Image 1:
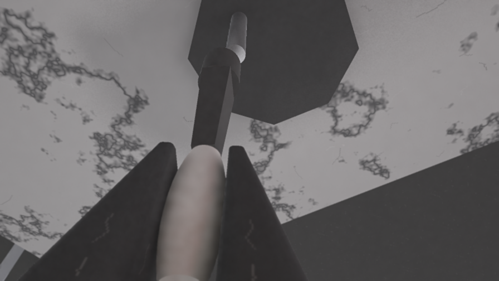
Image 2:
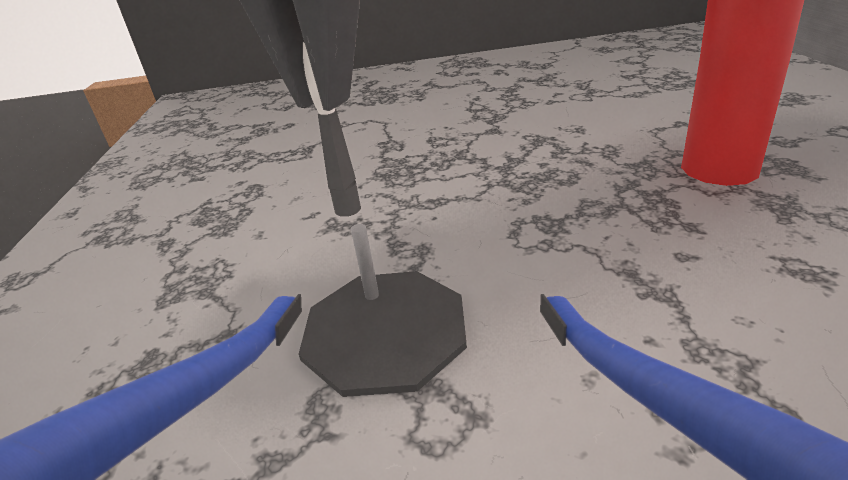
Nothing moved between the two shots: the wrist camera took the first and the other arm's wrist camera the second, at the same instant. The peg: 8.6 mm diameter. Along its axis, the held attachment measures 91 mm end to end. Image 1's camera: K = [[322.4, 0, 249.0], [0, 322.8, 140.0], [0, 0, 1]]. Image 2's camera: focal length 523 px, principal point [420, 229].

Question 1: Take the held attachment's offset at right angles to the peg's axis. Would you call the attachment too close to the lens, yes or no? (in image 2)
No
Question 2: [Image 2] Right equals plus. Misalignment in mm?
-4 mm
